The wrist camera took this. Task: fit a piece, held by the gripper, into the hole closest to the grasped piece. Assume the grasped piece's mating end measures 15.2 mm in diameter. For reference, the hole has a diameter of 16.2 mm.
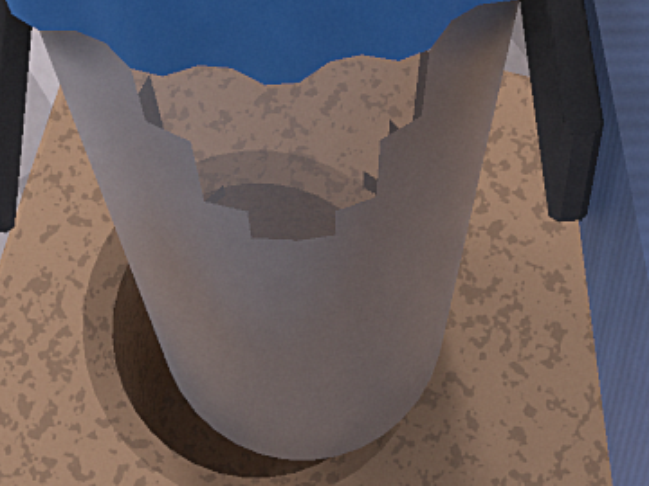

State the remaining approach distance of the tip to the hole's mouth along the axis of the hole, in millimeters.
Can't tell exactly when looking along the axis: probably 0 to 11 mm. A side view would settle it.
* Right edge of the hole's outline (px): (403, 318)
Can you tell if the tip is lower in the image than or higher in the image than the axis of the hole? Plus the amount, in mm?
Lower, 0.3 mm
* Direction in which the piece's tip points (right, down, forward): [0.04, 0.46, 0.89]
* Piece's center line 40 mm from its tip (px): (283, 66)
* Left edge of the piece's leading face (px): (175, 317)
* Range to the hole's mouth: 11.1 cm
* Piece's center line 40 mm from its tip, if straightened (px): (282, 70)
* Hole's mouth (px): (256, 319)
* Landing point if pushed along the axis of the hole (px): (302, 325)
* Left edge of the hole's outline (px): (109, 321)
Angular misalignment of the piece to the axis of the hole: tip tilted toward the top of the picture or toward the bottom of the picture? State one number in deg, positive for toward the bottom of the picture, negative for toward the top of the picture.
0
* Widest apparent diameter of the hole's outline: 298 px
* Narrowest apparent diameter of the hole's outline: 292 px
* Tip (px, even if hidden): (301, 316)
